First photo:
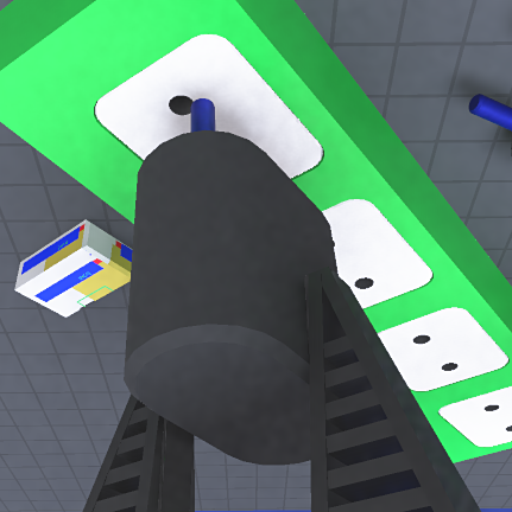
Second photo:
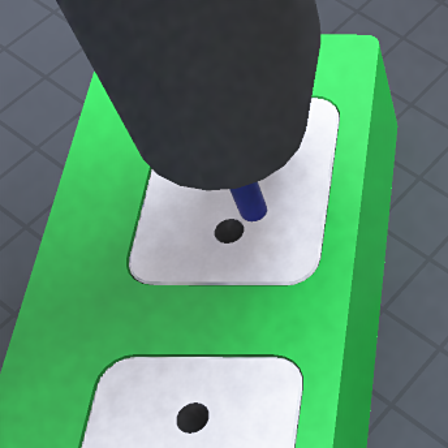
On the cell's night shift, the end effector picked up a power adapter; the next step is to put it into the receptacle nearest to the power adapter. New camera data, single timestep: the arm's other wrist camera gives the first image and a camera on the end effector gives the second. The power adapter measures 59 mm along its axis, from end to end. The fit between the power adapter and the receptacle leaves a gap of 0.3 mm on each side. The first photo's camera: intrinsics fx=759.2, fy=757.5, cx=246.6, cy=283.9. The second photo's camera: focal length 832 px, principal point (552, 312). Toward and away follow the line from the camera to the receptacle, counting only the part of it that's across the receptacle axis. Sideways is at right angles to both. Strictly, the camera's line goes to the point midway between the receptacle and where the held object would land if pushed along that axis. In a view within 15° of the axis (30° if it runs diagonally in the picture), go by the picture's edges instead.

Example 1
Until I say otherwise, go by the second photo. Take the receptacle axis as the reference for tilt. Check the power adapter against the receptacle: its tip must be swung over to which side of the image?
Right

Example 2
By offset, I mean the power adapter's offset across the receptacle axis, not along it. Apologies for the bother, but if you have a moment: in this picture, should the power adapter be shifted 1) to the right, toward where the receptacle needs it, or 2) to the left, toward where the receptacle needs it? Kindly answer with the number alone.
2
